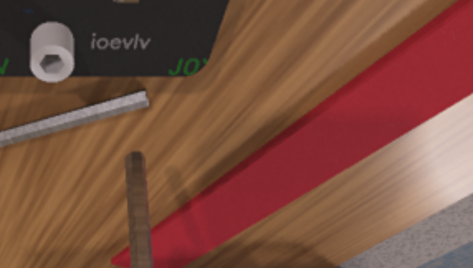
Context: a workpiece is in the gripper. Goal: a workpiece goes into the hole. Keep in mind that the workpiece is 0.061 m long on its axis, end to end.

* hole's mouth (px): (52, 64)
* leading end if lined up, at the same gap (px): (52, 103)
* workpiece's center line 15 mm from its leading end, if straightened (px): (139, 211)
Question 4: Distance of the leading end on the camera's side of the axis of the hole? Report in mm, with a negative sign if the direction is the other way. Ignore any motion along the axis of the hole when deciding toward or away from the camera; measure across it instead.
-18.1
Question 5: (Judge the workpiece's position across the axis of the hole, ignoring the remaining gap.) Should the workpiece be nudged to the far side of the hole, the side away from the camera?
No
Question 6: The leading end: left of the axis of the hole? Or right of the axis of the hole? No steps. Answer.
right
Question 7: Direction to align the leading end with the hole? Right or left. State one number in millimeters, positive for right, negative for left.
-17.1
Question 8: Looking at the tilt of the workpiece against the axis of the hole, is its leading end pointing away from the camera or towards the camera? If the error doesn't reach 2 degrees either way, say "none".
none
